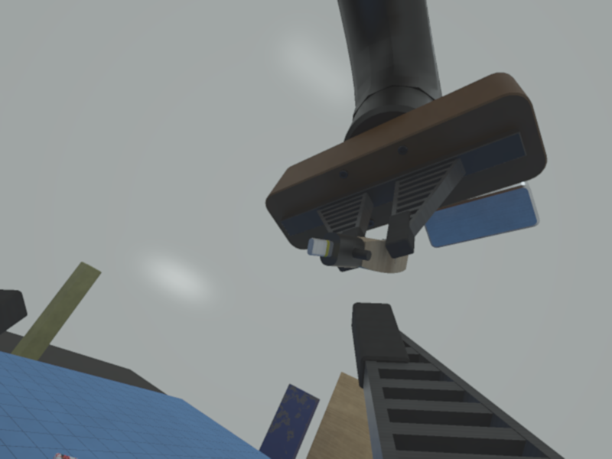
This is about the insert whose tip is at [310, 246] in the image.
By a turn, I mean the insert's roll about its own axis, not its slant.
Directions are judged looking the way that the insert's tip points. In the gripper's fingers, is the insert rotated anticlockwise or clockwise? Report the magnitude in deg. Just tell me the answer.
25° anticlockwise

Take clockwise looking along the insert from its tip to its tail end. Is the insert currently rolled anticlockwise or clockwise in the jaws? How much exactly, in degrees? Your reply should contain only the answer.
25° clockwise

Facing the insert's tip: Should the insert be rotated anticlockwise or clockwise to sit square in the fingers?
Anticlockwise

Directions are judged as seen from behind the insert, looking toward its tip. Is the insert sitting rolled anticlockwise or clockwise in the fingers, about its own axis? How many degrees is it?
25° anticlockwise
